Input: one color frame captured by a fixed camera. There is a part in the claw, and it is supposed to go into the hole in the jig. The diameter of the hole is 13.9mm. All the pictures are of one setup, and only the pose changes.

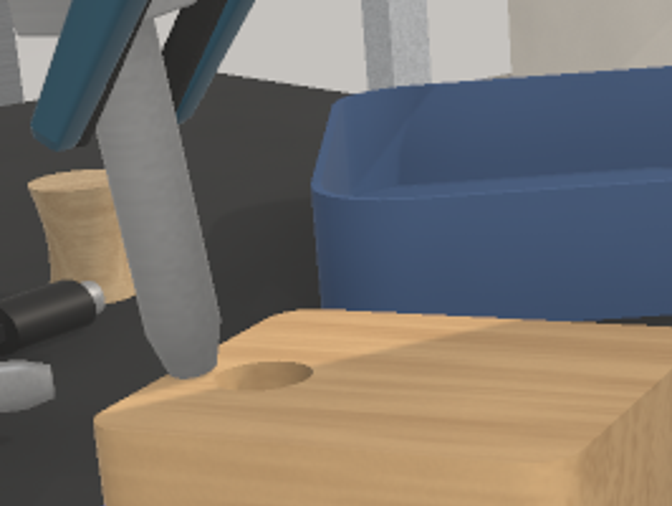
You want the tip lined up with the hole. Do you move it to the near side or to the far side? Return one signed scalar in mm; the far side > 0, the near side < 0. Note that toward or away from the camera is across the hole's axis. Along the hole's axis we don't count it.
-5
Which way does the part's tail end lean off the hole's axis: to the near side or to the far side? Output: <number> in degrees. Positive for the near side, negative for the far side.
10
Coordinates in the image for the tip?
(192, 367)
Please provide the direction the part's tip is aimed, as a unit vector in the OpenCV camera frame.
[0.16, 0.83, 0.54]
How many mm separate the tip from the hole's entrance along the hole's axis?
1 mm

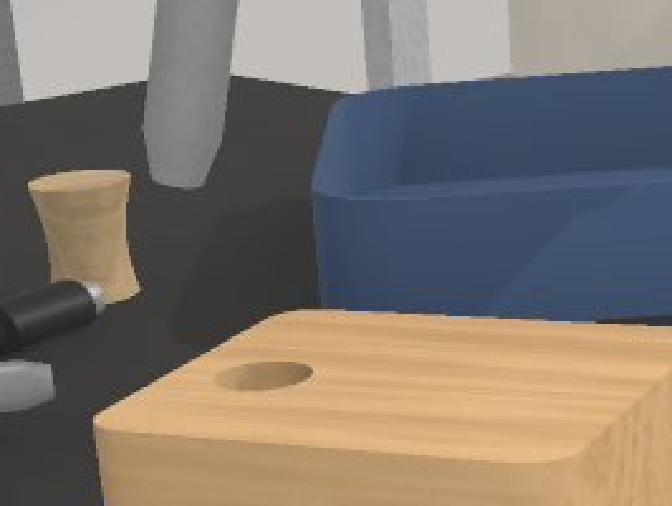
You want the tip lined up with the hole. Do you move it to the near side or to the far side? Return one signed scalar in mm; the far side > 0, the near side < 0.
-4
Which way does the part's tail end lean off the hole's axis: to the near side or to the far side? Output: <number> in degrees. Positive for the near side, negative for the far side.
4
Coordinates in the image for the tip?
(177, 180)
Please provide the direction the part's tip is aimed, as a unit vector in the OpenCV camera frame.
[-0.15, 0.89, 0.42]
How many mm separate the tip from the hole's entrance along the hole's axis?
27 mm

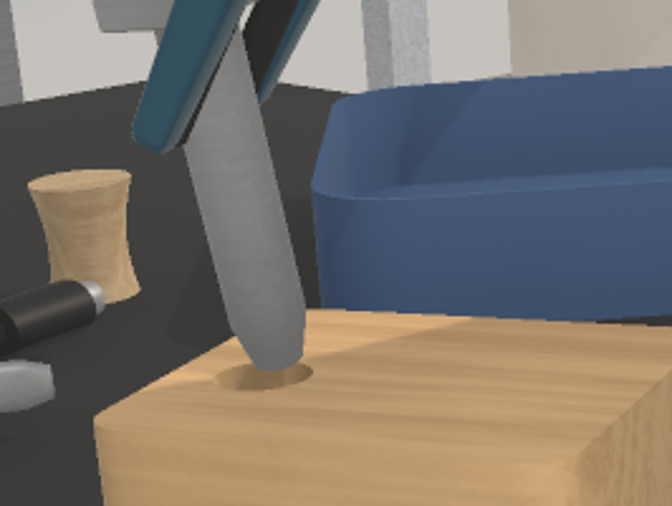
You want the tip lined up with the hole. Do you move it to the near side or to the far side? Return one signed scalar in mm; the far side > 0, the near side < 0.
0
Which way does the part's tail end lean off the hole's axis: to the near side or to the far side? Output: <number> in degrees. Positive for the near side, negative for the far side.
12
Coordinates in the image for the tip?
(278, 357)
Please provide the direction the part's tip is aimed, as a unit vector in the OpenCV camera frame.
[0.19, 0.80, 0.57]
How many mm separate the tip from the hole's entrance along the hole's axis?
2 mm

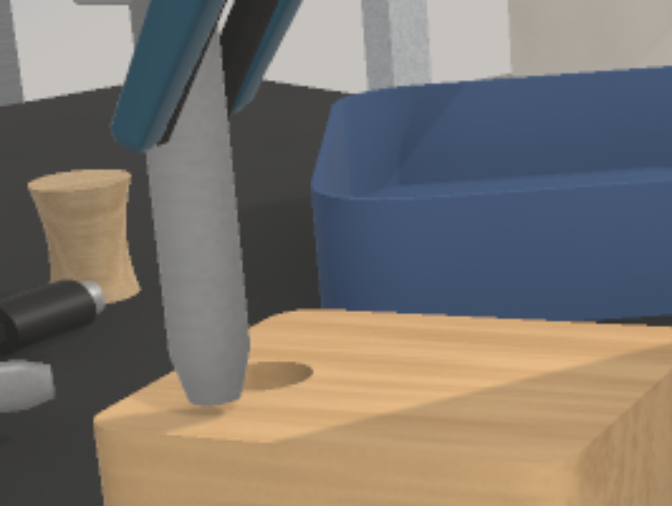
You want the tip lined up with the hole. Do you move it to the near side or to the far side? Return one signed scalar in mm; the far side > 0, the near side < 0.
14
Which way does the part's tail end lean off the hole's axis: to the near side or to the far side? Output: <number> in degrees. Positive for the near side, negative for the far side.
0
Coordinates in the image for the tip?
(214, 397)
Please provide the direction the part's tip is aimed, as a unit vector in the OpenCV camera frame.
[0.08, 0.92, 0.38]
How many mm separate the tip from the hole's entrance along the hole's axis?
2 mm

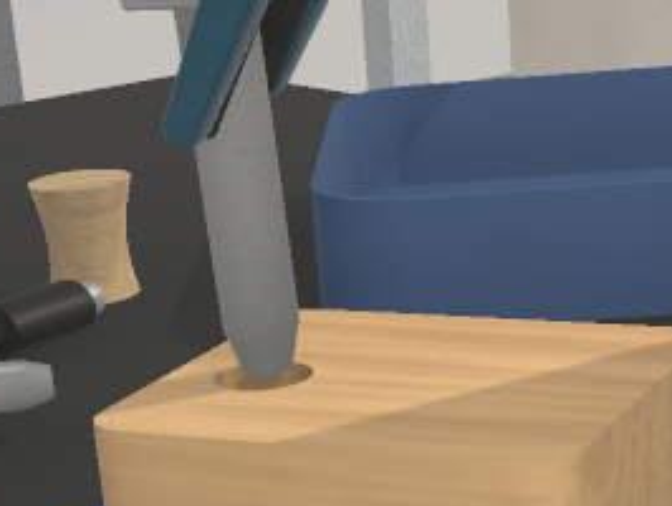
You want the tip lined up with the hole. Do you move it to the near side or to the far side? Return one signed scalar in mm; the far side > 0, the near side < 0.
-2
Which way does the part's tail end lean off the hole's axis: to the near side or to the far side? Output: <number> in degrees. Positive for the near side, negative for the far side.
5
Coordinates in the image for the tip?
(267, 367)
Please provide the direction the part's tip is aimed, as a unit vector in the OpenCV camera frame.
[0.11, 0.88, 0.46]
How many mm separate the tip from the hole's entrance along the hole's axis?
1 mm

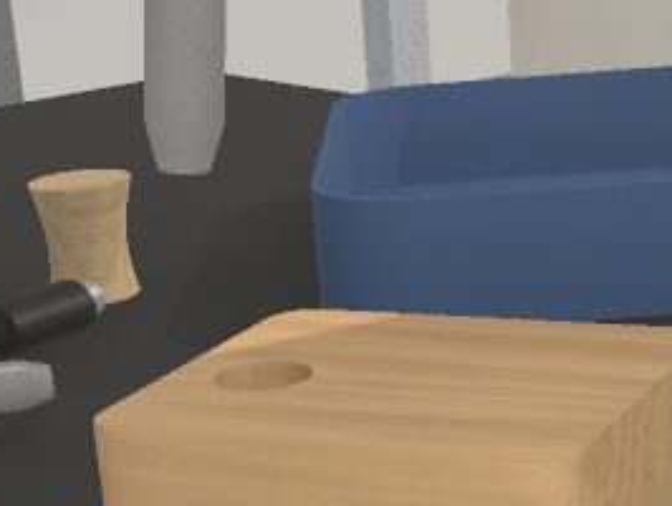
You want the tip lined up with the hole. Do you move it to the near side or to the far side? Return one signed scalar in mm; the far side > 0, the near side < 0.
-3
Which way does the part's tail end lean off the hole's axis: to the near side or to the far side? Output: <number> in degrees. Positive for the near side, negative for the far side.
-1
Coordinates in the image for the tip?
(184, 169)
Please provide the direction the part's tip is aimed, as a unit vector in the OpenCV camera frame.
[-0.04, 0.93, 0.37]
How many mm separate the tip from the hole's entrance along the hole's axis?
29 mm

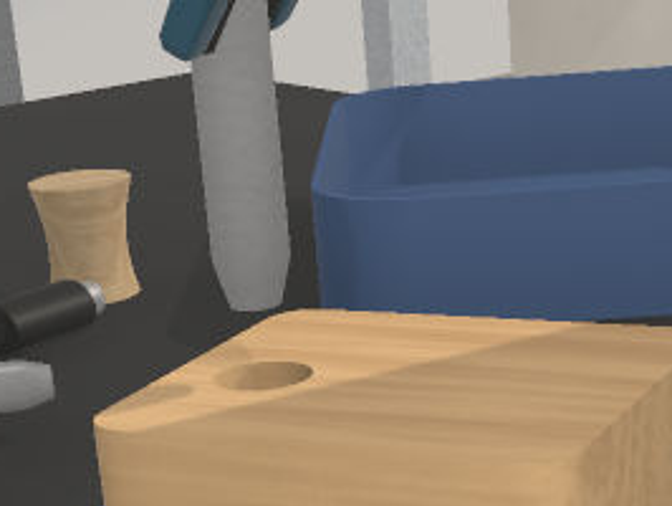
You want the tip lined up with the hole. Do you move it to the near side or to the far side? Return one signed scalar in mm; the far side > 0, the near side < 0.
0
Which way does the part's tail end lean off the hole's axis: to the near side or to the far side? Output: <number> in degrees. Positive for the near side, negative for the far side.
0
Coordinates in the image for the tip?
(255, 304)
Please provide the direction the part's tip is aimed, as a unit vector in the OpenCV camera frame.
[0.08, 0.92, 0.39]
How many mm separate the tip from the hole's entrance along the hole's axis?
10 mm

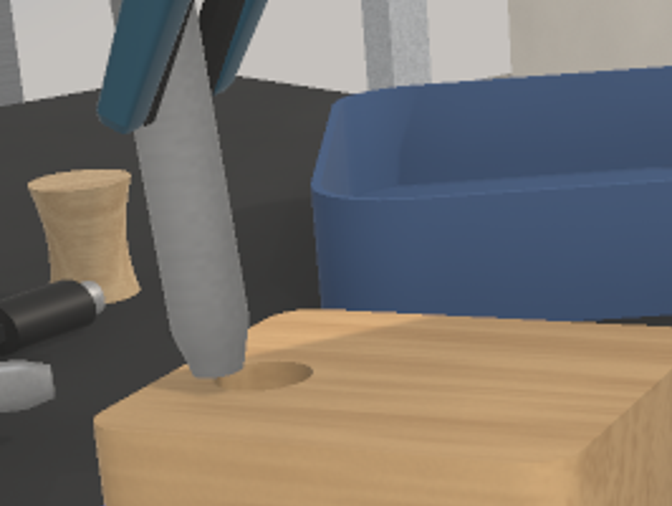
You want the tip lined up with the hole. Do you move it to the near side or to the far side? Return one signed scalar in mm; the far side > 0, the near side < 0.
6
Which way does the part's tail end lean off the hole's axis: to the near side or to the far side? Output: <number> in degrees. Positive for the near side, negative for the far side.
-1
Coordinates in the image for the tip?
(218, 370)
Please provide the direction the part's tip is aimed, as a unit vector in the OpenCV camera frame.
[0.14, 0.92, 0.37]
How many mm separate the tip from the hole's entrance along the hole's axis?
3 mm
